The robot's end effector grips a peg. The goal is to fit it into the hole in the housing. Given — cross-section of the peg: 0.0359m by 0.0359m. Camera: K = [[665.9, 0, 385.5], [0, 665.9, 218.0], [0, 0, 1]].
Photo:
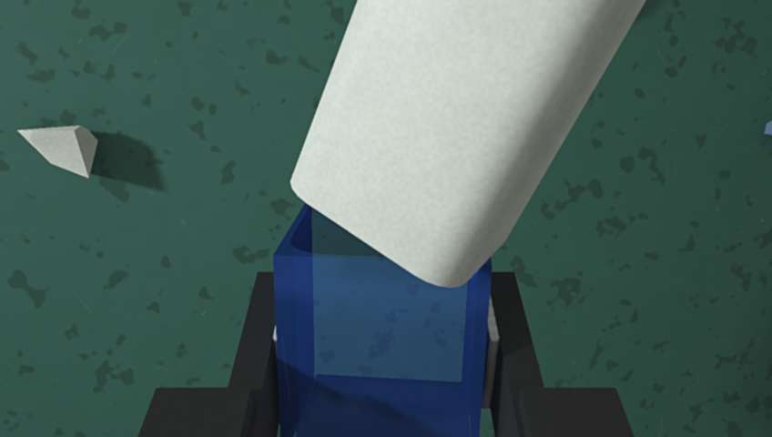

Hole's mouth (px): x=388, y=223
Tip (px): x=405, y=208
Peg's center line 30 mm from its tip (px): x=475, y=61
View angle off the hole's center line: 71 degrees
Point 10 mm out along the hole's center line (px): x=389, y=177
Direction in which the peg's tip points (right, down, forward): [-0.37, 0.80, 0.47]
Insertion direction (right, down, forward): [-0.02, 0.95, 0.32]
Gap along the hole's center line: 7.4 mm
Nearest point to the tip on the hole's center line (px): x=389, y=189
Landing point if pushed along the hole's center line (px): x=404, y=245
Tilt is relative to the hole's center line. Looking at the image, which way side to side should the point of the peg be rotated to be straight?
Right
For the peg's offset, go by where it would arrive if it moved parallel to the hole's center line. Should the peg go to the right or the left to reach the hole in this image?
The left
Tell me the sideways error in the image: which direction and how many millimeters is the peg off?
Right, 3.2 mm
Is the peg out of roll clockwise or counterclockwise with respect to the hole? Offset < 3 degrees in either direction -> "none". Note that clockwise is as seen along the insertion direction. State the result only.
Clockwise
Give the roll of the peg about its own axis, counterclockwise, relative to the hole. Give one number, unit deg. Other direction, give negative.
-23
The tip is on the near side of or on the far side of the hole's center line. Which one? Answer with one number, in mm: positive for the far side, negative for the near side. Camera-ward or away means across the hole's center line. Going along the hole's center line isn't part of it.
-12.2
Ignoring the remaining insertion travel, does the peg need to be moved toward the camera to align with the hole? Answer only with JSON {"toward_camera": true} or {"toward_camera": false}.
{"toward_camera": false}
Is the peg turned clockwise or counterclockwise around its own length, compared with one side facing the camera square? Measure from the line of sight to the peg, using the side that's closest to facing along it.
Clockwise
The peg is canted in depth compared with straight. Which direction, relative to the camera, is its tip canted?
Away from the camera
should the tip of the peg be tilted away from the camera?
no
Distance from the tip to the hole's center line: 12.6 mm
